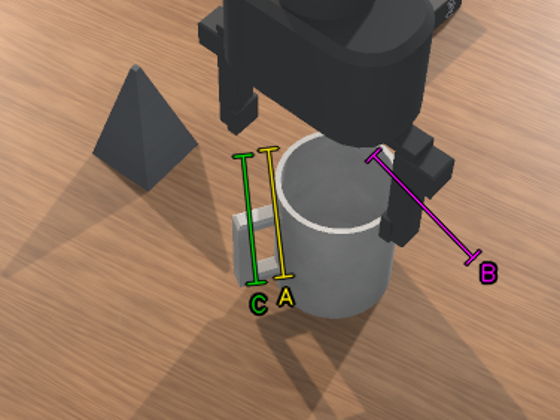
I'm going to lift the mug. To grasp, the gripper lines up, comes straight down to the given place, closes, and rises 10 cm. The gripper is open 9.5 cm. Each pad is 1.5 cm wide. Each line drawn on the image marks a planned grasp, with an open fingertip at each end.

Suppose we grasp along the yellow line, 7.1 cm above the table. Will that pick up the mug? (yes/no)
yes
